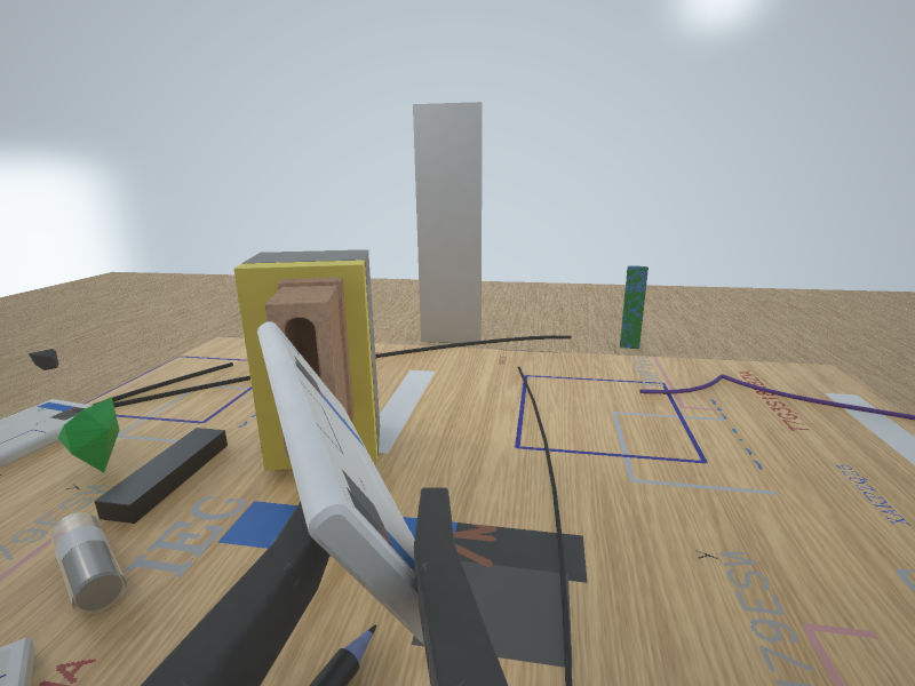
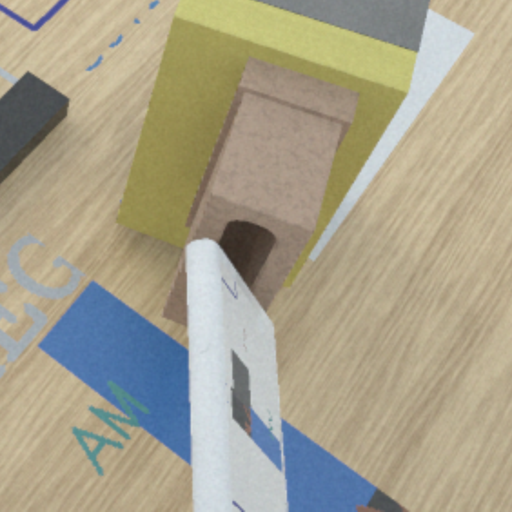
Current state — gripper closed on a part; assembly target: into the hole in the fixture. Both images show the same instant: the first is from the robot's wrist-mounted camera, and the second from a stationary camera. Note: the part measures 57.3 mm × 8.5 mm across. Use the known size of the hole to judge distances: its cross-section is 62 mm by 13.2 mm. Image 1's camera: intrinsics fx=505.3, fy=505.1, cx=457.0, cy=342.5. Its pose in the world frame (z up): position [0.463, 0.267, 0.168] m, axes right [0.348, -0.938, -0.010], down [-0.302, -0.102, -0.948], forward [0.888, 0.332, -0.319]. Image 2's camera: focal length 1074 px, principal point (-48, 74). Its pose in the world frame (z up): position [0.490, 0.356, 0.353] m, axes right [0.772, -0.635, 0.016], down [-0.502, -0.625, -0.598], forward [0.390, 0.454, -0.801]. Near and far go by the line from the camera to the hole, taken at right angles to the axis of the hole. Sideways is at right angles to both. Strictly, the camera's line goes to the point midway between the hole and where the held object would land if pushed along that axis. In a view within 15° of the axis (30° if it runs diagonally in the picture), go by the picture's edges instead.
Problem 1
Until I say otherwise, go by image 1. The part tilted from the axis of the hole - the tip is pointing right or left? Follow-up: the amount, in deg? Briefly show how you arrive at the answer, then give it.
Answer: Tip at (303, 373)
50 mm back along its center line: (324, 421)
If it were straight, that would be at (279, 425)
The difference has a component of 39.6 px right
At about 2.87 px/mm, that's 39.6 / 2.87 = 13.8 mm
Its tail end leans asin(13.8 / 50) = 16° that way, so its tip points left
Answer: left, 16 degrees
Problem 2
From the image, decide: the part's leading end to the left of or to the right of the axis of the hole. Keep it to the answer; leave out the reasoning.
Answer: left
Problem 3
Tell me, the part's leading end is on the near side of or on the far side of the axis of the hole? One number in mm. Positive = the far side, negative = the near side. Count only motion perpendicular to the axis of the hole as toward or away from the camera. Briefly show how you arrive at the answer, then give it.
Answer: Image 1: tip at (303, 373), hole at (305, 383)
Image 2: tip at (231, 284), hole at (228, 279)
Let g be the gap along the axis, d the offset away from image 1's camera, and s the offset to the right in image 1
s ≈ -2.7 mm
In image 1 it looks -3.9 mm out along the axis: 0.42 g + 0.91 d + 0.01 s = -3.9
In image 2 it looks 1.2 mm out along the axis: 0.87 g + 0.42 d + 0.26 s = 1.2
Solving: g = 5.5 mm, d = -6.8 mm
Answer: -6.8
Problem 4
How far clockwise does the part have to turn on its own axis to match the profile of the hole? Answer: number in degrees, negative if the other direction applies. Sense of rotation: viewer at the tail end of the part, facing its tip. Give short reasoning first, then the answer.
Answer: Across its tip, its midline runs from (297, 377) to (309, 369)
Matched to the hole, that would run from (296, 374) to (310, 371)
So it's rolled about 29° counterclockwise
Answer: 29
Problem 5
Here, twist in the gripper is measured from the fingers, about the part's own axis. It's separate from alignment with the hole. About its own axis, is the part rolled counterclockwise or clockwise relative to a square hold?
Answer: counterclockwise
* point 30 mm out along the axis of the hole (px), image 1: (293, 412)
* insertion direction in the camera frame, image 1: [-0.12, -0.32, 0.94]
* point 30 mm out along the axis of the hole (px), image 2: (200, 372)
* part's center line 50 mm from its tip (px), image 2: (242, 470)
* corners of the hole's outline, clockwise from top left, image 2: (230, 216), (280, 235), (227, 332), (185, 315)
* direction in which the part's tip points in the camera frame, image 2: [0.10, -0.80, 0.59]
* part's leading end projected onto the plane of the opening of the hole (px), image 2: (236, 268)
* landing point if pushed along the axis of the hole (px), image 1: (305, 368)
